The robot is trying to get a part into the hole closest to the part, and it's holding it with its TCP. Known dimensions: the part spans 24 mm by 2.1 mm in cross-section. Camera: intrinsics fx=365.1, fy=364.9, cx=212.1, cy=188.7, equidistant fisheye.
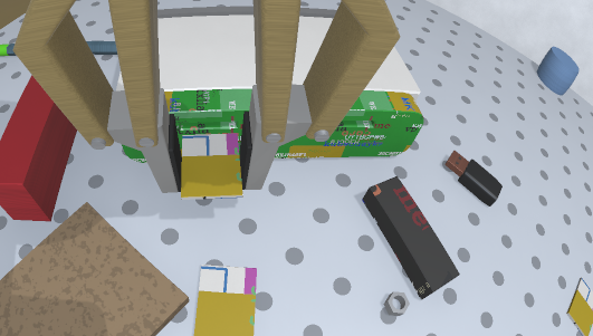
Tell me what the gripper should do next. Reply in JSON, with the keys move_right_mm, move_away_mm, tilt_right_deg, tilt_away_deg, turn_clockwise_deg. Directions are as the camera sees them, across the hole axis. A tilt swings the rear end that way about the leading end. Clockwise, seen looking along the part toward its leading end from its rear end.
{"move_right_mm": -0.4, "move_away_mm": 0.5, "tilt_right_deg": 0, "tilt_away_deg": 0, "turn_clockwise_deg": 0}
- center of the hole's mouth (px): (208, 125)
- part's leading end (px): (209, 135)
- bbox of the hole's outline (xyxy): [180, 122, 236, 129]
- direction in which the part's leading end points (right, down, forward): [-0.03, -0.84, 0.54]
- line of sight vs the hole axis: 47 degrees
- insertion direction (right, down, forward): [-0.03, -0.84, 0.54]
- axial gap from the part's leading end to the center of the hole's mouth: 6.3 mm
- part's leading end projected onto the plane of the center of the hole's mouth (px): (209, 124)
